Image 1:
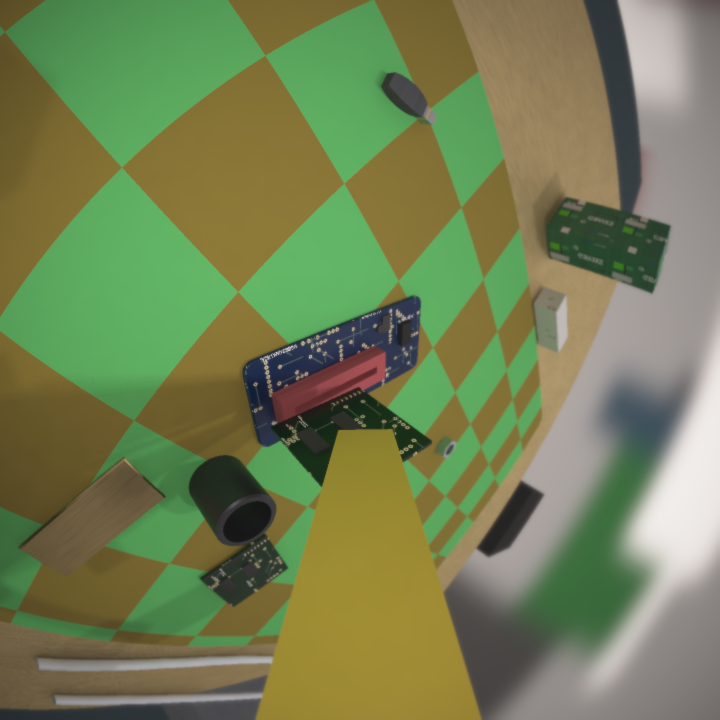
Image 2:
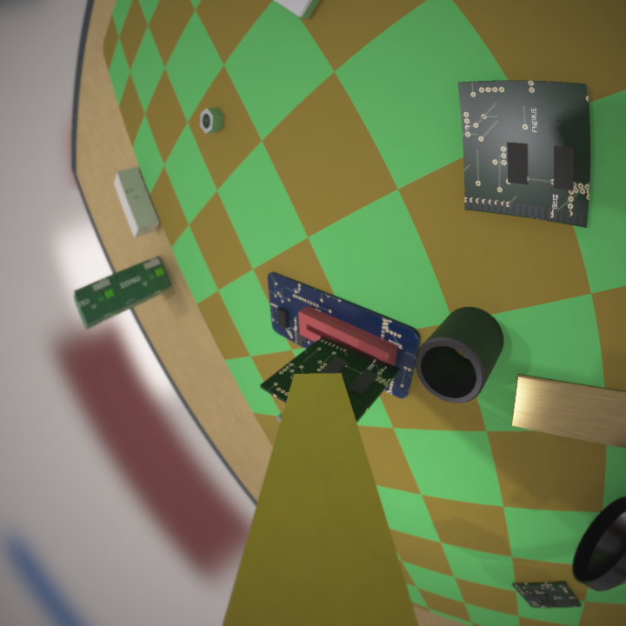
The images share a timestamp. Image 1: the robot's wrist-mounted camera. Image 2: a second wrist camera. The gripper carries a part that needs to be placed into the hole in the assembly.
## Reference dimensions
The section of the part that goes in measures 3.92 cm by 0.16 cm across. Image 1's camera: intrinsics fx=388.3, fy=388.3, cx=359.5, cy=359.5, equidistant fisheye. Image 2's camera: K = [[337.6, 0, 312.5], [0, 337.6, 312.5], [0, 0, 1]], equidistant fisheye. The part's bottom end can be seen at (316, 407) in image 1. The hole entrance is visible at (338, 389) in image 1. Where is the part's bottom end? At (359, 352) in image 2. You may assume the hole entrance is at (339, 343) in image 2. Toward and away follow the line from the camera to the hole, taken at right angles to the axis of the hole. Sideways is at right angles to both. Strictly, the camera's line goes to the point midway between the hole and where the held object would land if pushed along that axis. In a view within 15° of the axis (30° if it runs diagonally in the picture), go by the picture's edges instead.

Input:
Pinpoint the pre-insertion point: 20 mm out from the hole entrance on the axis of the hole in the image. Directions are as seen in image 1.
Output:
(373, 413)
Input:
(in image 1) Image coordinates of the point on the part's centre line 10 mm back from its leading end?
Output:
(331, 420)
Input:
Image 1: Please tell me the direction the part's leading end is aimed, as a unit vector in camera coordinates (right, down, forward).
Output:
[-0.61, -0.40, 0.68]
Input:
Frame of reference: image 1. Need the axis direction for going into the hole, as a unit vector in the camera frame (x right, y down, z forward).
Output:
[-0.66, -0.38, 0.64]
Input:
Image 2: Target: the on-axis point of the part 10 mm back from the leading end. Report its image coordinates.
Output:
(346, 364)
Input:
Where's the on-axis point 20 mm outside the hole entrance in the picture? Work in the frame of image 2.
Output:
(310, 364)
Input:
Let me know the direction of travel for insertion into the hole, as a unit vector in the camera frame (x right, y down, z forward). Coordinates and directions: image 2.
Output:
[0.67, -0.40, 0.63]
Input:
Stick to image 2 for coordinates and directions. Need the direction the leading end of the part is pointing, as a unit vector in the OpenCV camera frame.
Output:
[0.61, -0.43, 0.67]
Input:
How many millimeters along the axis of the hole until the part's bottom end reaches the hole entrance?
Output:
1.5 mm
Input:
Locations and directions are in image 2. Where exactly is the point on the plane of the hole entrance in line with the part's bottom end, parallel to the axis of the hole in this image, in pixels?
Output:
(361, 350)
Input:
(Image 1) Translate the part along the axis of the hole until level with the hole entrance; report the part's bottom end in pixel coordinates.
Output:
(314, 405)
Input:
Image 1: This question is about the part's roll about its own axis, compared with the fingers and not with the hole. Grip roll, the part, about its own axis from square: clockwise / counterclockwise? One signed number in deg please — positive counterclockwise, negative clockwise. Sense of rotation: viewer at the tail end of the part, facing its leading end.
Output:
0
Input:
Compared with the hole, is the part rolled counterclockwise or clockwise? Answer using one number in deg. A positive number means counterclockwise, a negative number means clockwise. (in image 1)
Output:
0
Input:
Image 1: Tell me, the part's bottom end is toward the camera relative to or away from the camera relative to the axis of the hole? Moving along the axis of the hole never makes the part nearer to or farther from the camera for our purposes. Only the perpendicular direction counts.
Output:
toward
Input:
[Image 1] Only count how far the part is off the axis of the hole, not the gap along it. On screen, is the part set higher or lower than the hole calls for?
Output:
lower
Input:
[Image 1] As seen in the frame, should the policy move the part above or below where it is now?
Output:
Above
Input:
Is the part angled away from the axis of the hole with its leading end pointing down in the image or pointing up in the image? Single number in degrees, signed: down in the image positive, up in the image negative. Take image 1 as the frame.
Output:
-3
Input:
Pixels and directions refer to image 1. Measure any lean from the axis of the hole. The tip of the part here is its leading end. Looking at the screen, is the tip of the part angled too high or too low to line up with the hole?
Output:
Too high
